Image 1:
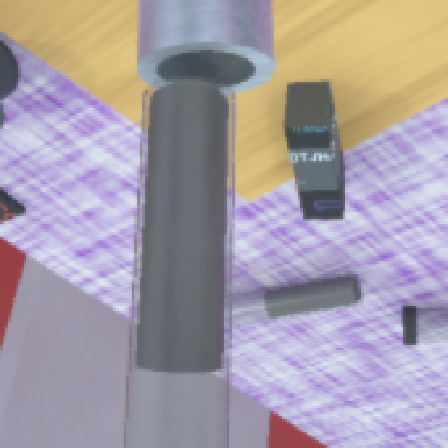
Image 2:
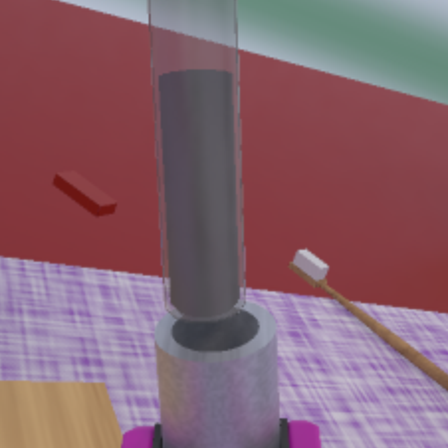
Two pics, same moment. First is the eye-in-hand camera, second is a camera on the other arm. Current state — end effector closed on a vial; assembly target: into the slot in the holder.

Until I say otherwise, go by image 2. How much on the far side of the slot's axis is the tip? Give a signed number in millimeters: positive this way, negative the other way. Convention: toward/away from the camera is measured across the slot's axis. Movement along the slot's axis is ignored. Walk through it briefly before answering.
Image 2: tip at (205, 306), slot at (215, 327)
Image 1: tip at (189, 91), slot at (206, 70)
Let g be the gap along the axis, d the offset away from image 2's camera, and s the offset to the right in image 2
s ≈ -1.5 mm
In image 2 it looks 3.8 mm out along the axis: 0.87 g + 0.5 d = 3.8
In image 1 it looks -2.6 mm across the axis (right is positive): -0.89 d - 0.46 s = -2.6
Solving: g = 2.2 mm, d = 3.7 mm
So: +3.7
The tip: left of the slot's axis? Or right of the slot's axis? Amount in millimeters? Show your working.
Tip at (205, 306), slot at (215, 327)
Gap along the axis ≈ 2.2 mm
Pushed straight in, it lands at (206, 317)
Its miss has a component of 8.7 px left
Scale that way ≈ 5.67 px/mm
Offset = 8.7 / 5.67 = 1.5 mm
So: left, 1.5 mm
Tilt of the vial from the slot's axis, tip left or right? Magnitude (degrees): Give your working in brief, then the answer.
Tip at (205, 306)
50 mm back along its center line: (193, 27)
If it were straight, that would be at (188, 28)
The difference has a component of 5.0 px right
At about 6.13 px/mm, that's 5.0 / 6.13 = 0.8 mm
Its tail end leans asin(0.8 / 50) = 1° that way, so its tip points left
So: left, 1°
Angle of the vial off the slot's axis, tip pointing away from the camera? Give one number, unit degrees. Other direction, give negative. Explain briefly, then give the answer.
If it were straight, the vial would be seen about 62° from end-on
It's seen about 63° from end-on
Its tail end leans 63 - 62 = 1° farther from the camera, so its tip points closer to the camera
So: -1
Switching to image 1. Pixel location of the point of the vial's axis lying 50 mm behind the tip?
(177, 427)
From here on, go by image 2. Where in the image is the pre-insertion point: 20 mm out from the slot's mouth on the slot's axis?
(209, 221)
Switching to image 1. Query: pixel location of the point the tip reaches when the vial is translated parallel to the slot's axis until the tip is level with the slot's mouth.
(189, 78)
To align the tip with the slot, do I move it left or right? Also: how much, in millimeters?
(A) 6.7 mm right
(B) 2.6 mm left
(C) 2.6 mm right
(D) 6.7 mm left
C
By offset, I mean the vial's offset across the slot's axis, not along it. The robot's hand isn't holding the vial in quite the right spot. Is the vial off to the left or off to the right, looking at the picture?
It's off to the left.
